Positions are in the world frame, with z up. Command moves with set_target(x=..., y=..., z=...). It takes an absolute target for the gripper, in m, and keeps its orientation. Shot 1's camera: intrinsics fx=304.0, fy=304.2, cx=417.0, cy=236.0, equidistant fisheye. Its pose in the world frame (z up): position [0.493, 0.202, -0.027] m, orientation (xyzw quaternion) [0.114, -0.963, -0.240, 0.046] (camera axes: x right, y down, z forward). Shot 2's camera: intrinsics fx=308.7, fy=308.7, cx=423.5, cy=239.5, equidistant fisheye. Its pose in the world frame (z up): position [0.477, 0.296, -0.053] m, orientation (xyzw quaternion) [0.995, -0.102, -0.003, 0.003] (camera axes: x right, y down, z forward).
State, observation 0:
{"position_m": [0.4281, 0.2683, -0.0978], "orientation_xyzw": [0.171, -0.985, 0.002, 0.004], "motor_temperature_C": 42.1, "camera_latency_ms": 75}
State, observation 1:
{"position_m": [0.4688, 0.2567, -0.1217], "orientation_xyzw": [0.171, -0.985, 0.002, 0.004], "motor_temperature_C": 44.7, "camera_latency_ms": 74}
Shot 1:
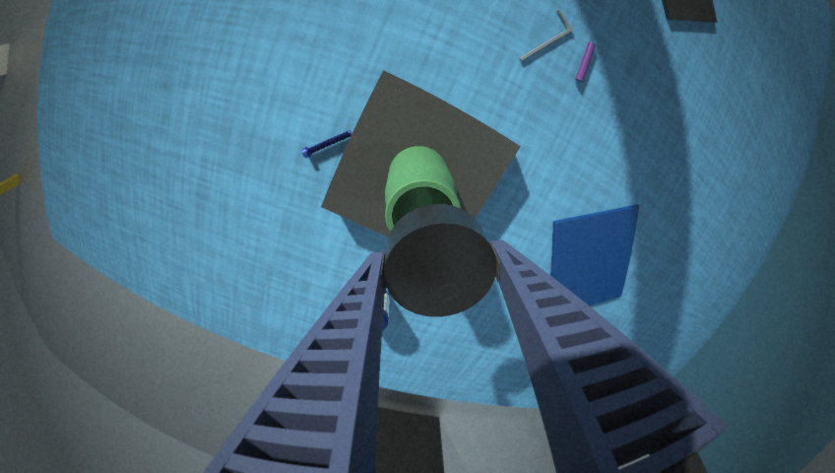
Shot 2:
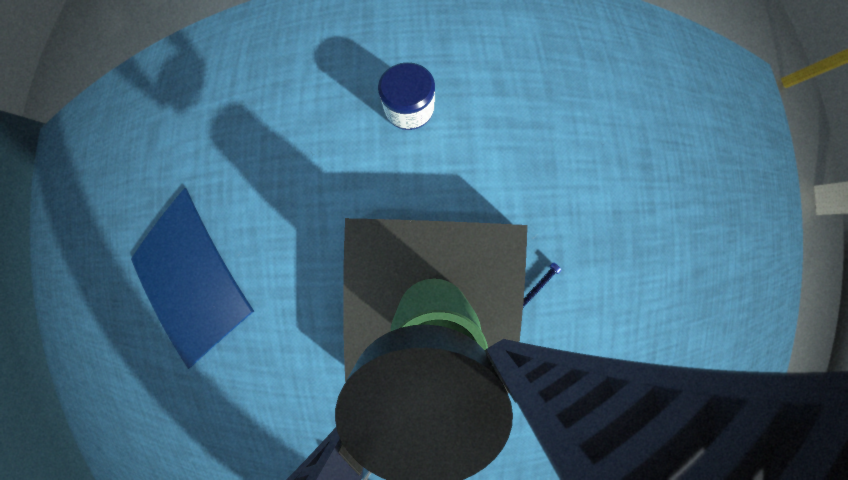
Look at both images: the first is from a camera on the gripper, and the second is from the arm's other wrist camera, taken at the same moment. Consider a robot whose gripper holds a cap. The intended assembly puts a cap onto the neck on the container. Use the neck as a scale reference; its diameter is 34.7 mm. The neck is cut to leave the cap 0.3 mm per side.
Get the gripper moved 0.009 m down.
set_target(x=0.4688, y=0.2567, z=-0.1307)

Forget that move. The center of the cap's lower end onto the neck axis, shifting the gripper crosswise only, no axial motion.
set_target(x=0.4730, y=0.2550, z=-0.1217)

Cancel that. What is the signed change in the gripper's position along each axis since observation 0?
[0.0407, -0.0116, -0.0239]
